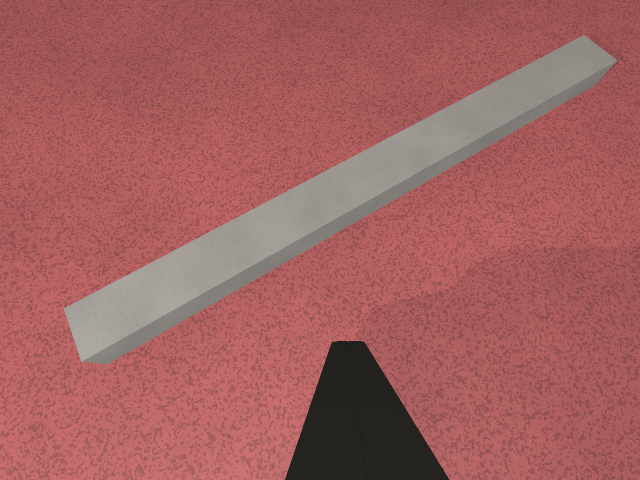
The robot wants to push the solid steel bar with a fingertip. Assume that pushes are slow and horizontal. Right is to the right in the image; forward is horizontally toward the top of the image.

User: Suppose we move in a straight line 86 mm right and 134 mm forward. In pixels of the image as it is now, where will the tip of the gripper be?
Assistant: (506, 75)

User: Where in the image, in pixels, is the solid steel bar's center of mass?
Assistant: (381, 175)

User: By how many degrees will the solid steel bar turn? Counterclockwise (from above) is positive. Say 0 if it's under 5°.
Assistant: 9
